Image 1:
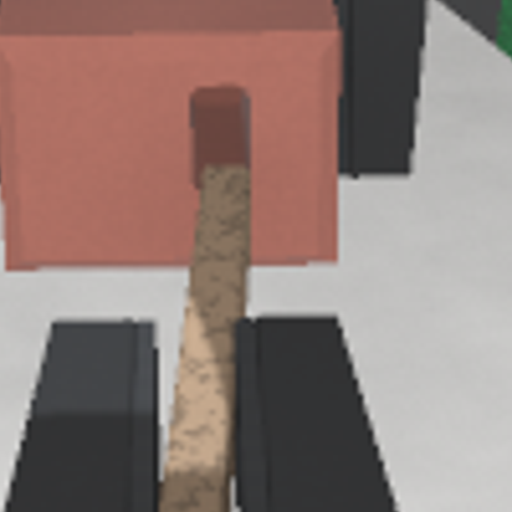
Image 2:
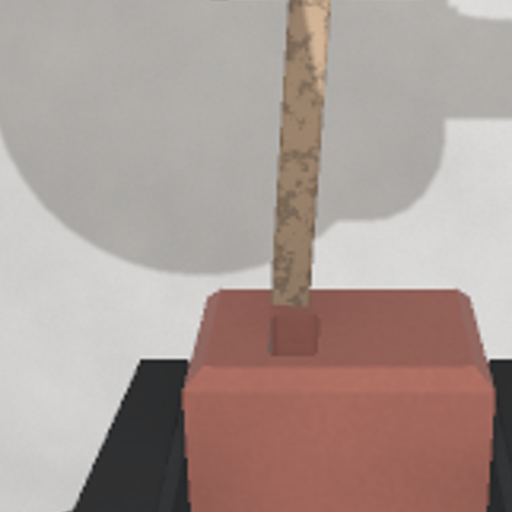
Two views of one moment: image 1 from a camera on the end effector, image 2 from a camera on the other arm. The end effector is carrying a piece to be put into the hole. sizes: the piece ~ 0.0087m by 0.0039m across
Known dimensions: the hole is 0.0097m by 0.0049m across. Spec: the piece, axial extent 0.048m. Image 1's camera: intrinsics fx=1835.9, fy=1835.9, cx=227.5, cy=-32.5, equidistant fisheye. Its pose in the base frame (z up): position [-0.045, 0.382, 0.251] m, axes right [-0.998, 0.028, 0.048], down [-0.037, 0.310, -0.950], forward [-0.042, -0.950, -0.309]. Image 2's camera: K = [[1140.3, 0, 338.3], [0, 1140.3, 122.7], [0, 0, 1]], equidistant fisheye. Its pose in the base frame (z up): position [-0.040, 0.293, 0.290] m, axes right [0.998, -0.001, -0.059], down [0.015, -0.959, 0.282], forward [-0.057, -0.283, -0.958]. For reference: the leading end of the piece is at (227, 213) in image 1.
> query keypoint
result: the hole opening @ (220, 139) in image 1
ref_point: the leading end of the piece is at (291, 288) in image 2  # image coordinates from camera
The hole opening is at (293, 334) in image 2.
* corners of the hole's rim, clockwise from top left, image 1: (189, 86), (249, 85), (250, 190), (192, 192)
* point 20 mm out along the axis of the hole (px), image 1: (226, 253)
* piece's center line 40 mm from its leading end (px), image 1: (198, 497)
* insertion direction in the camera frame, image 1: [-0.03, -0.33, 0.94]
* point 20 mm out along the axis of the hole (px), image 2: (291, 139)
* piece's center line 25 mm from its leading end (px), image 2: (307, 48)
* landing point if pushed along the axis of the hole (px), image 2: (291, 310)
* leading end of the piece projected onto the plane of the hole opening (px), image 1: (226, 199)
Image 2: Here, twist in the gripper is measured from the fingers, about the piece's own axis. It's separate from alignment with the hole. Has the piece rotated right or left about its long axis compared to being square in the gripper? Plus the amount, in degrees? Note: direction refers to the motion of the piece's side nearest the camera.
0°
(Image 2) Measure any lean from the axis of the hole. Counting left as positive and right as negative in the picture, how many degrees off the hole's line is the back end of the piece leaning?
-4°
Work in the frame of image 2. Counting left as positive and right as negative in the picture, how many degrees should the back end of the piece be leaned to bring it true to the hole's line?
4°
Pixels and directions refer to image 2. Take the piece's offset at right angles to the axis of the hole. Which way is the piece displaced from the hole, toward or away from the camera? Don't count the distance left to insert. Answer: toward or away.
away
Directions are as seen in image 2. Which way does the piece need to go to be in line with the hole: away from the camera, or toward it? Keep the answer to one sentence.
It needs to go toward the camera.
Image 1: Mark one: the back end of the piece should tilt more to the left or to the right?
right
